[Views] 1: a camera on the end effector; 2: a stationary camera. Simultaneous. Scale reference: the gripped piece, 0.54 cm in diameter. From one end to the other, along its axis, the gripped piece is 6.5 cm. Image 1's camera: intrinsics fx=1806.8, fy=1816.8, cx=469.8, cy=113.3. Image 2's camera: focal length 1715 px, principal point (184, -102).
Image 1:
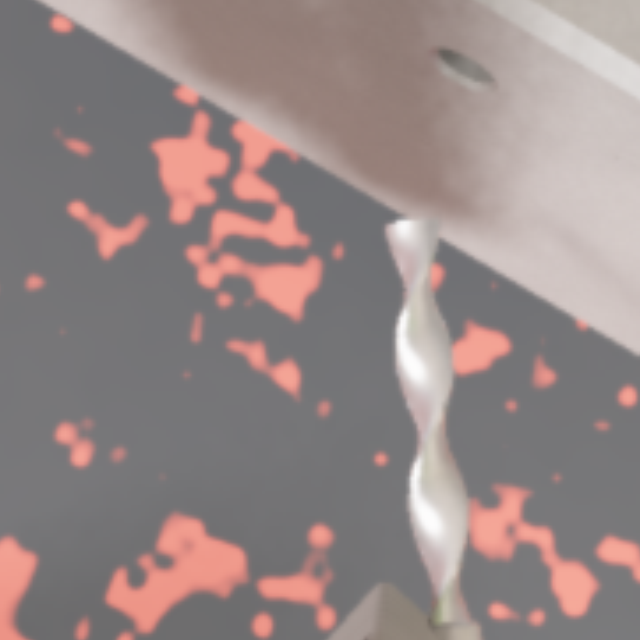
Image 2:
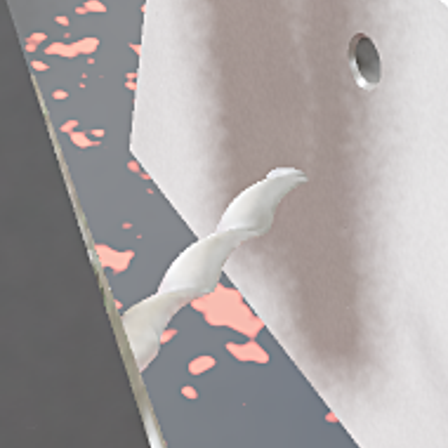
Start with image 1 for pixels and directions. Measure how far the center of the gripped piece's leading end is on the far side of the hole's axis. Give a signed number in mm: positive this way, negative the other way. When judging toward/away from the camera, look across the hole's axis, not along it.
12
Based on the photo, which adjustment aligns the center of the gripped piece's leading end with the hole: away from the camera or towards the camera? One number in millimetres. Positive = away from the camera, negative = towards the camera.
-12
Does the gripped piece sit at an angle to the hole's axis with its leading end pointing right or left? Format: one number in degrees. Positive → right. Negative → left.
-33.2
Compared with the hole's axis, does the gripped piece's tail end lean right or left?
Right
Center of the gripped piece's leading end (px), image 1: (412, 223)
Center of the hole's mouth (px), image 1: (463, 70)
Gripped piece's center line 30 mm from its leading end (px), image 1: (443, 553)
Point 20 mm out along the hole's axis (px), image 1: (355, 262)
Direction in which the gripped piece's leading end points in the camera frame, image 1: [-0.10, -0.95, 0.30]
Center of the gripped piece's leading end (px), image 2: (287, 177)
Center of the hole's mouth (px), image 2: (364, 61)
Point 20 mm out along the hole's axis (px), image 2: (219, 94)
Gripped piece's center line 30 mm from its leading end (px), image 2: (166, 306)
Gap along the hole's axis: 11 mm
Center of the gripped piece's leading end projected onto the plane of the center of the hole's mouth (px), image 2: (366, 157)
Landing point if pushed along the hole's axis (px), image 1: (468, 123)
